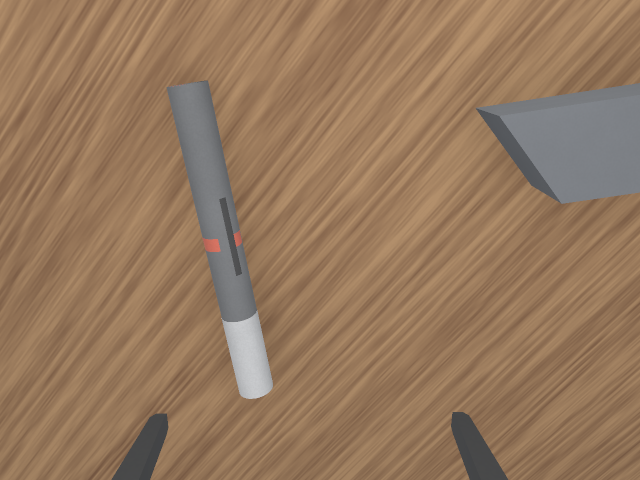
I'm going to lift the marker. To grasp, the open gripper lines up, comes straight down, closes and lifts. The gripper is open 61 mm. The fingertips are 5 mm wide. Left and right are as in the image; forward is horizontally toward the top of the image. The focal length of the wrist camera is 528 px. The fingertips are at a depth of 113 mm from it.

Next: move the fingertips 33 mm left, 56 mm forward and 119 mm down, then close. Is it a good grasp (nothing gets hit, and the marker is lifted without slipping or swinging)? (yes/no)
yes
